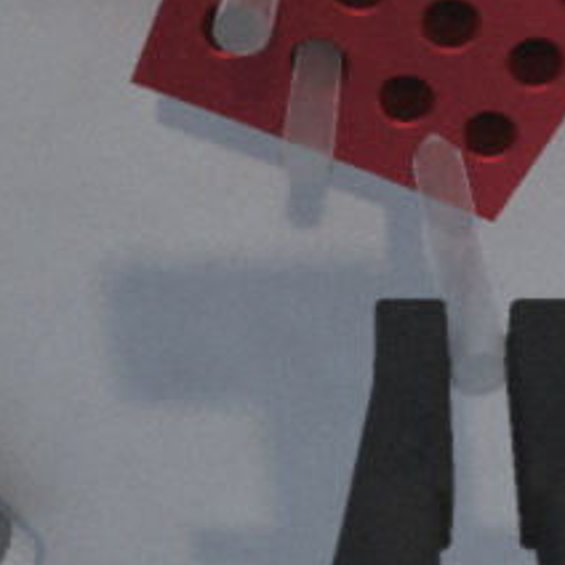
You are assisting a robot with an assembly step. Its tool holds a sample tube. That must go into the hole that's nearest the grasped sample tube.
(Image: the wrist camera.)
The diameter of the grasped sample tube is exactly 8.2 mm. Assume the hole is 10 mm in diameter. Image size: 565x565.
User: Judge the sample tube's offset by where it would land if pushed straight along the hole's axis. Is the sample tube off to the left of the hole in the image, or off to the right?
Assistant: It's off to the right.

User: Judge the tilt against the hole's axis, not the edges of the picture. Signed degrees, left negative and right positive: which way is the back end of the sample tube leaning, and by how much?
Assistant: +5°
